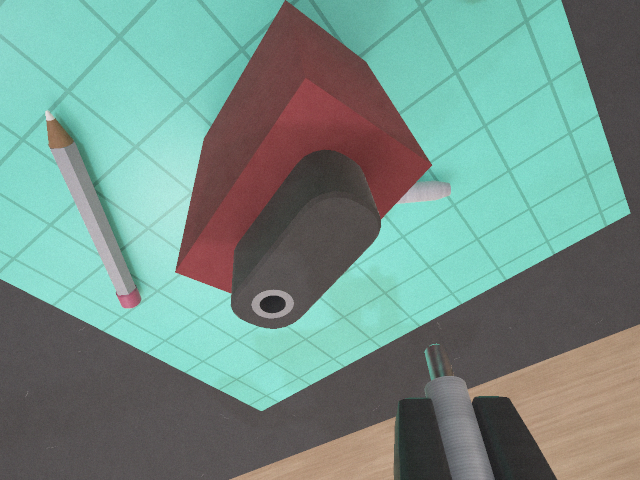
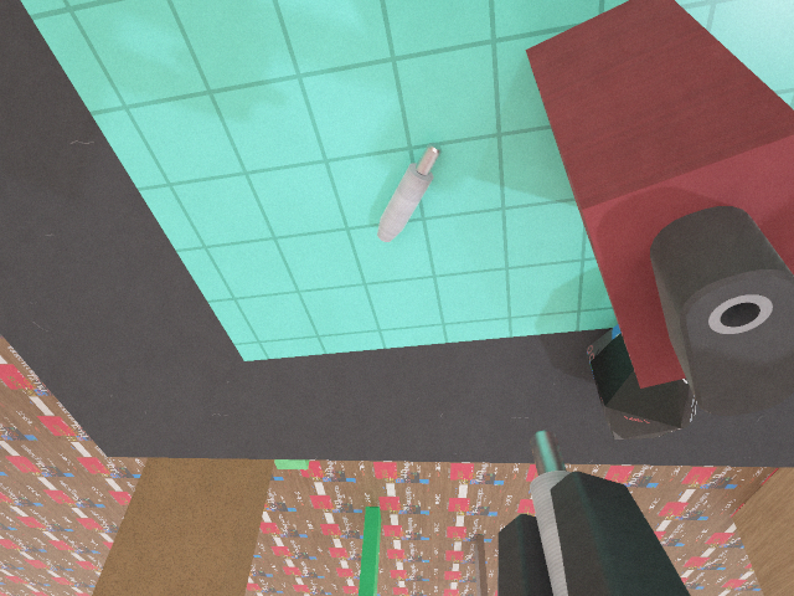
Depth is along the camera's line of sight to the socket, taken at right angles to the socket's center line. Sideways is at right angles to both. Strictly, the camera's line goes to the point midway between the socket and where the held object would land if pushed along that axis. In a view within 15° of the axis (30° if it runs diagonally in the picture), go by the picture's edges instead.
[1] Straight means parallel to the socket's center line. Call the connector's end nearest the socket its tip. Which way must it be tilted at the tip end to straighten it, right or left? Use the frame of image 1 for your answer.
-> left
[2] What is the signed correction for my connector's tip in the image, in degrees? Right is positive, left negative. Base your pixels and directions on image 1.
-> -6°
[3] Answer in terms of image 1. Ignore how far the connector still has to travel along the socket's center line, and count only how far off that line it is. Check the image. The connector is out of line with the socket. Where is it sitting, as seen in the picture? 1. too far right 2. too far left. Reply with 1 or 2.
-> 1
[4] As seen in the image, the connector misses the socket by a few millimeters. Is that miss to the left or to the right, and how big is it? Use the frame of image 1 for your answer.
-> To the right, 36.5 mm
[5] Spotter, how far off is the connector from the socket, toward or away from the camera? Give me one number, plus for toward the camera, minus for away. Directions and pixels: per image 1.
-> -20.7 mm
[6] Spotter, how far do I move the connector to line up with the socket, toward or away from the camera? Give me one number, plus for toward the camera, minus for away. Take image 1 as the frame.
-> +20.7 mm
